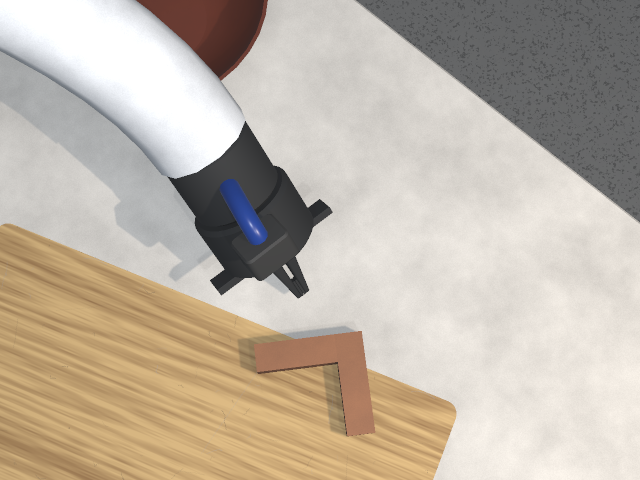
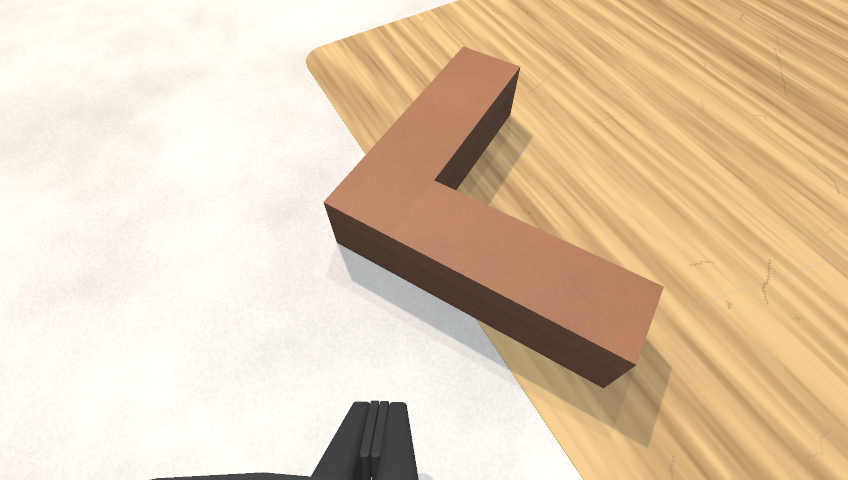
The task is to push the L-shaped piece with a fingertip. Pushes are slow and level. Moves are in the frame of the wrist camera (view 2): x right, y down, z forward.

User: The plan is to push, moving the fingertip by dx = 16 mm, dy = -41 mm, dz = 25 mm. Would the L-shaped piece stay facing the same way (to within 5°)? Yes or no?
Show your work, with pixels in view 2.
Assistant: The push goes from (380, 412) to (450, 221).
In view 2, it goes mostly up.
The center of mass is at (465, 202). Projected to the push's height, it's at (466, 191).
The push's line passes through the center of mass.
Pushing up, through the center of mass, slides it with almost no turn.
Answer: Yes

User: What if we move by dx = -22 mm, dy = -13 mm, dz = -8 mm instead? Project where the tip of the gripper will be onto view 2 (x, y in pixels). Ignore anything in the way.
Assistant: (262, 358)

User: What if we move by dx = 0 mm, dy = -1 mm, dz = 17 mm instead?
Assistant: (386, 381)
